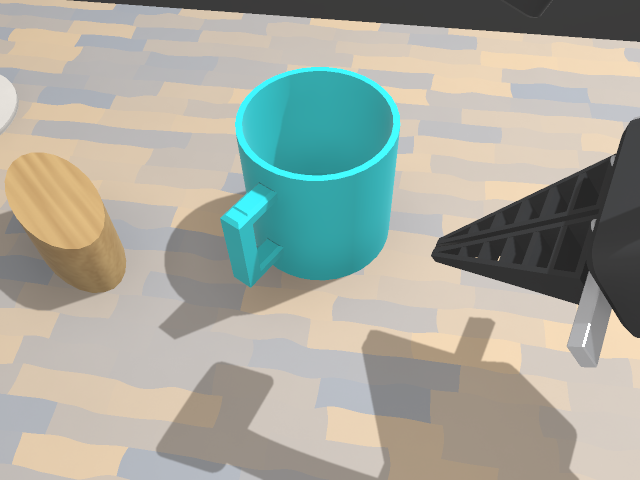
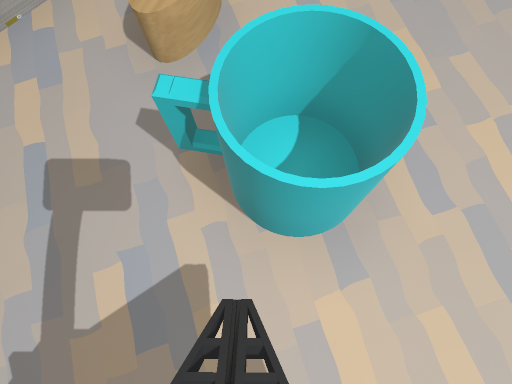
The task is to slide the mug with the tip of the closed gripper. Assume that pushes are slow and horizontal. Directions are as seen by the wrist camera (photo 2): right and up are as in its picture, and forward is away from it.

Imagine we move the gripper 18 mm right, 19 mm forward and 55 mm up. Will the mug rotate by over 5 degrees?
No

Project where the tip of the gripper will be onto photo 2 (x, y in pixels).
(280, 163)

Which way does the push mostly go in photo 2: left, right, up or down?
up

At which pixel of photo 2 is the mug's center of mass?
(290, 143)

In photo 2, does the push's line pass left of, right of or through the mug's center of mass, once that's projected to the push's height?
Through it
